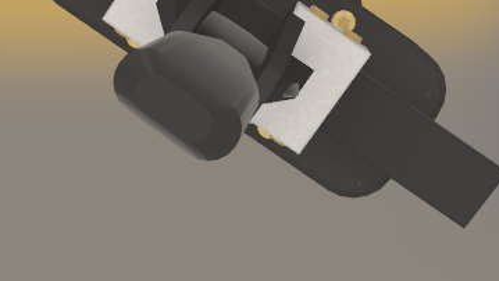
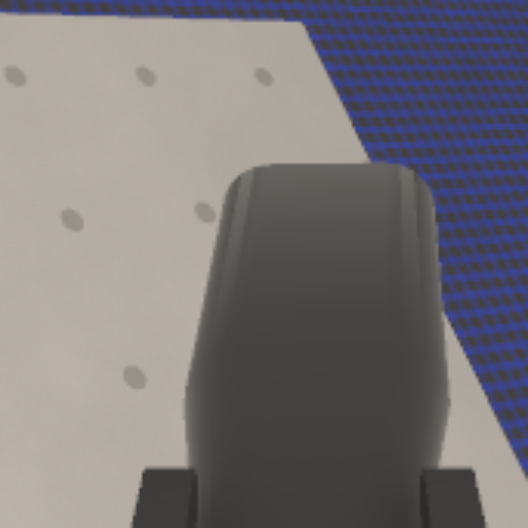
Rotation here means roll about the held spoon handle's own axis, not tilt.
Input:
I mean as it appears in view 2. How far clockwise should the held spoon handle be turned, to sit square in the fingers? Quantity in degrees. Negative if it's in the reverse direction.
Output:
+2
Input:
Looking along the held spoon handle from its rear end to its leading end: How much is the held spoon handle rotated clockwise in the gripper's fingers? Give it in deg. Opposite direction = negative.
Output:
-2
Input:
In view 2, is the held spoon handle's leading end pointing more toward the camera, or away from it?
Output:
Away
